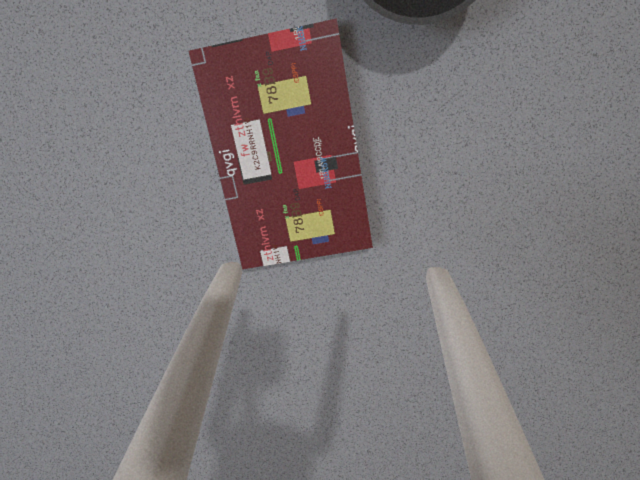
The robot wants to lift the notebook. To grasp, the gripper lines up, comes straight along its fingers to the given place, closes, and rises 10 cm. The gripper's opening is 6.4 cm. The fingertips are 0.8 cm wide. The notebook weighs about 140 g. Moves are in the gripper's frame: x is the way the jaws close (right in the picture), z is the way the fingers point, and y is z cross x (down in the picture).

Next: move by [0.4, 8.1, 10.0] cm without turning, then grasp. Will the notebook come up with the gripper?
No

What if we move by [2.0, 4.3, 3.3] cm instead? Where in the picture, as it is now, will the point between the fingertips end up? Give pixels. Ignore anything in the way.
[373, 287]

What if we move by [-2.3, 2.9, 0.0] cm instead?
[273, 322]

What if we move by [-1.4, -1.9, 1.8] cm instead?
[294, 196]

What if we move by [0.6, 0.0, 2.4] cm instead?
[349, 228]
